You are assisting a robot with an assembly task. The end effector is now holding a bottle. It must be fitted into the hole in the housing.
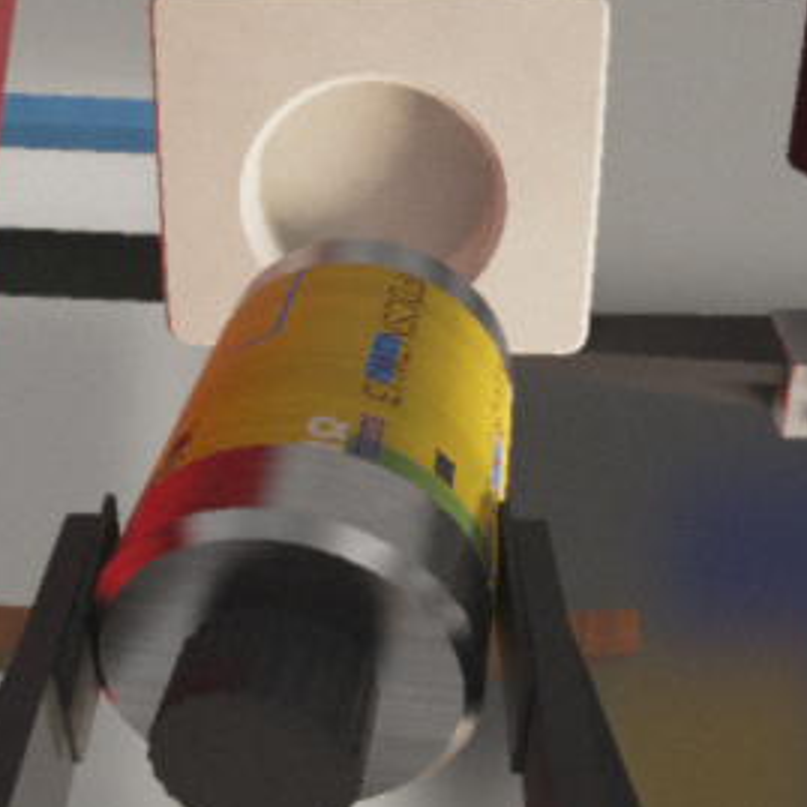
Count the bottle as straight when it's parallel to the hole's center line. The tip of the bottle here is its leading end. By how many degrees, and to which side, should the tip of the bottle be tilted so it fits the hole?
5° to the left
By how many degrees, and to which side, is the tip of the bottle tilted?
5° to the right
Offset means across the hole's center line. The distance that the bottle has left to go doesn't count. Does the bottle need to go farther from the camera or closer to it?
Farther from the camera, by 2.2 mm.
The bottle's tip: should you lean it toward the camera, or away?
away
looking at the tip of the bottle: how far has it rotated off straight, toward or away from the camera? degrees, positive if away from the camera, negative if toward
-2°
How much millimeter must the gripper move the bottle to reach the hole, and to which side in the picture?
1.5 mm to the left
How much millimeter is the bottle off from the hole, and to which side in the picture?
1.5 mm to the right
